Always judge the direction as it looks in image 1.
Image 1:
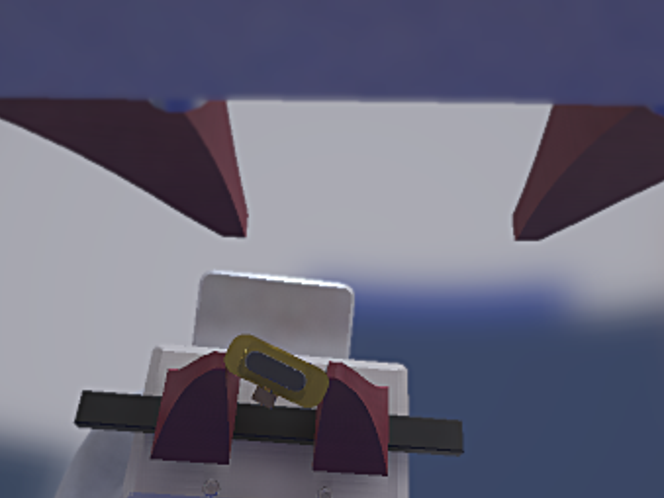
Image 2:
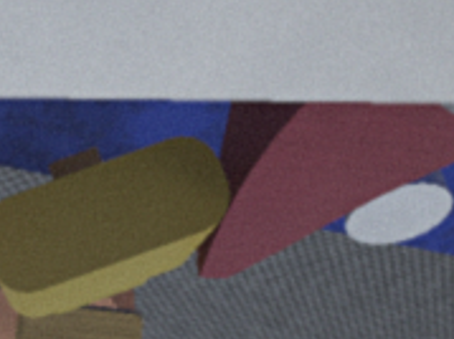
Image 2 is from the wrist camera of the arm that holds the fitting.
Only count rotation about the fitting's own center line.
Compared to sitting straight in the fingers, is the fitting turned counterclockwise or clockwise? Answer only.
clockwise
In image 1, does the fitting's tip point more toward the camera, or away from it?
toward
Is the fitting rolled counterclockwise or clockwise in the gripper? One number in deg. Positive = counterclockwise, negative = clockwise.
-21
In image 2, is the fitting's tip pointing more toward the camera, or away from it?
away
